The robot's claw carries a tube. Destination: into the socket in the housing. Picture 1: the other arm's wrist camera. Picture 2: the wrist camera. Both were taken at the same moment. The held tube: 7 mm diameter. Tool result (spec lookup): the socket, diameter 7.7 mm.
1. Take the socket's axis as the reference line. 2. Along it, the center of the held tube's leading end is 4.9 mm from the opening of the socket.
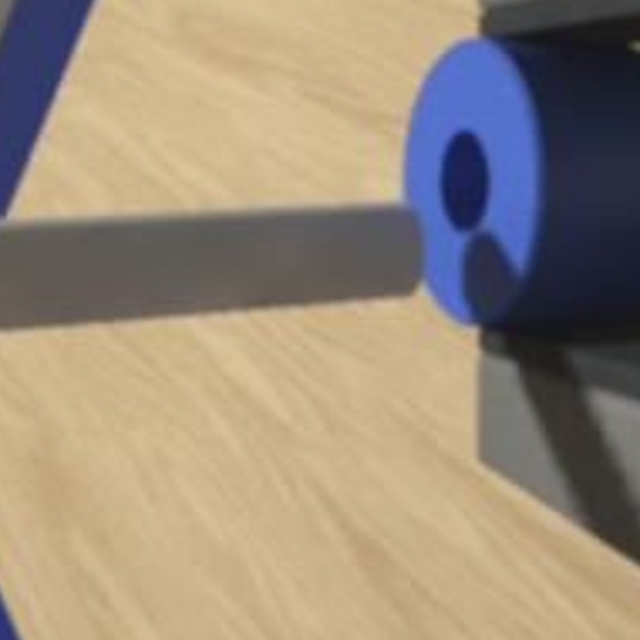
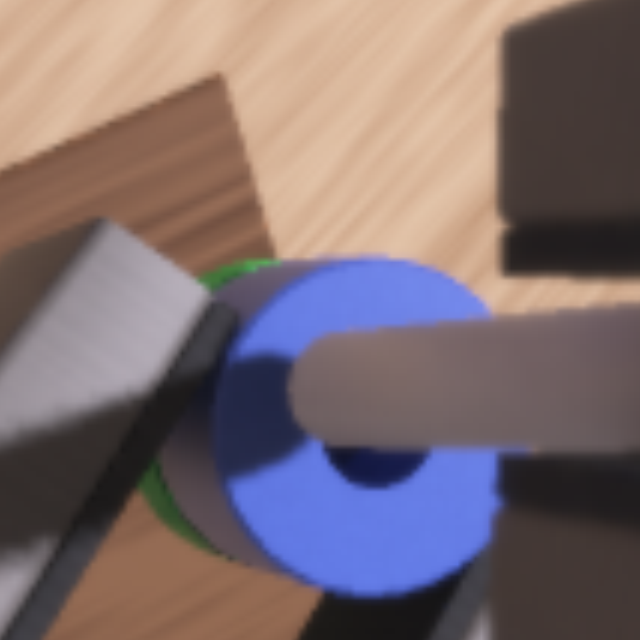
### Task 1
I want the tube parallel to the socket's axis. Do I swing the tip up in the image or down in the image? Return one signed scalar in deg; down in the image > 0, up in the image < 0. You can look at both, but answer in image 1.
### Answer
2
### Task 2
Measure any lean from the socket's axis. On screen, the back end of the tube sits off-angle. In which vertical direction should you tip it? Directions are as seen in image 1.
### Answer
Up
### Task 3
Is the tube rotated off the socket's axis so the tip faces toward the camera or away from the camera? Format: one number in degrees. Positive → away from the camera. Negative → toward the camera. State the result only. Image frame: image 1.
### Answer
-2
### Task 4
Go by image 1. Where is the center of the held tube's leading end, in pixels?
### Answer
(404, 248)
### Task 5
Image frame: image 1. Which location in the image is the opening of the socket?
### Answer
(464, 182)
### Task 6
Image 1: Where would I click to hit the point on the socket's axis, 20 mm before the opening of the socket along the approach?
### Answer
(197, 183)
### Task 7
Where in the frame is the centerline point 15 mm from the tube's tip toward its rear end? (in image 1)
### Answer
(196, 262)
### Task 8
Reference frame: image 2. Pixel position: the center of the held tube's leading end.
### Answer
(344, 389)
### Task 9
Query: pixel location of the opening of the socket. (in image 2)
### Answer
(378, 427)
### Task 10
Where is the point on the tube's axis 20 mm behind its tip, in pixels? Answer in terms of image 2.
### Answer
(464, 384)
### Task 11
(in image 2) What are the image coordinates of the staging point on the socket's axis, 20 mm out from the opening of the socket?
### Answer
(500, 445)
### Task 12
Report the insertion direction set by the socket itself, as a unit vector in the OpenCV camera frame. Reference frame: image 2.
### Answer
[-0.45, -0.02, 0.89]
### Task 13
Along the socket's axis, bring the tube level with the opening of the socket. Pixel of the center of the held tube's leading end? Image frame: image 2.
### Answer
(318, 386)
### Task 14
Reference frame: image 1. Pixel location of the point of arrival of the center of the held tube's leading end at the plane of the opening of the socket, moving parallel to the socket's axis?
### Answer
(464, 246)
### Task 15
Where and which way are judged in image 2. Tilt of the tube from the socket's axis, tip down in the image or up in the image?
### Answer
Down
